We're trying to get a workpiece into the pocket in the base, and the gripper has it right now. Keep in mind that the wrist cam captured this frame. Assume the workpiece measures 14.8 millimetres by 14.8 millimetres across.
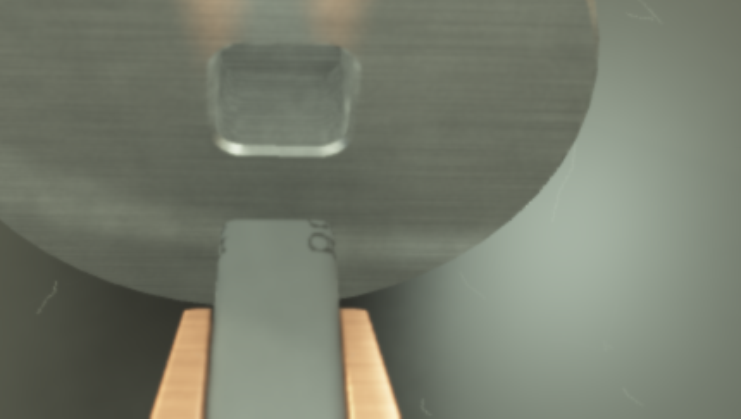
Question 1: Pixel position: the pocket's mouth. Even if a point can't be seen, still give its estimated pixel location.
[282, 102]

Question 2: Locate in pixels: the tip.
[277, 254]

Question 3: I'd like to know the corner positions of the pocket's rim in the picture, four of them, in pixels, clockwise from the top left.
[213, 47], [356, 50], [346, 152], [215, 149]

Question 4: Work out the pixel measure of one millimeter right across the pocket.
7.4

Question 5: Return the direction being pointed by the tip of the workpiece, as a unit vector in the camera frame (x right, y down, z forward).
[0.01, -0.54, 0.84]

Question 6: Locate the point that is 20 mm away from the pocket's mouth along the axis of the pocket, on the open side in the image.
[283, 218]

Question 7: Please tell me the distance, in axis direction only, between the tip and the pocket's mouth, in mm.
12.8 mm

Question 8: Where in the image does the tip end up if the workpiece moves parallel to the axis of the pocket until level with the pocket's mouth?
[277, 182]

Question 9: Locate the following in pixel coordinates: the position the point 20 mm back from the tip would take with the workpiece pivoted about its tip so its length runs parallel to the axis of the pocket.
[277, 396]

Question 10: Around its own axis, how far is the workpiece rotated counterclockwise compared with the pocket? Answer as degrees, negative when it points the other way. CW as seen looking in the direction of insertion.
1

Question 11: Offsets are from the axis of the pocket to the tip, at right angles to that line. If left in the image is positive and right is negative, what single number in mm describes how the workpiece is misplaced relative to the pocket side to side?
+0.8 mm

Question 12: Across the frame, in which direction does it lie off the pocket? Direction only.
left

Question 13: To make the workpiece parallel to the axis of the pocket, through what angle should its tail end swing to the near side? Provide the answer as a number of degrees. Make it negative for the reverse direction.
-3

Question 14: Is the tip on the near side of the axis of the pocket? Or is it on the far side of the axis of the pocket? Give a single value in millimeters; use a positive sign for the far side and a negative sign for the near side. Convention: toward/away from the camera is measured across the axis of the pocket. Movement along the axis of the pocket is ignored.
15.8

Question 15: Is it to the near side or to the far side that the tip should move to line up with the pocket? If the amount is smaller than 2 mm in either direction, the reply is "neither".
Near side
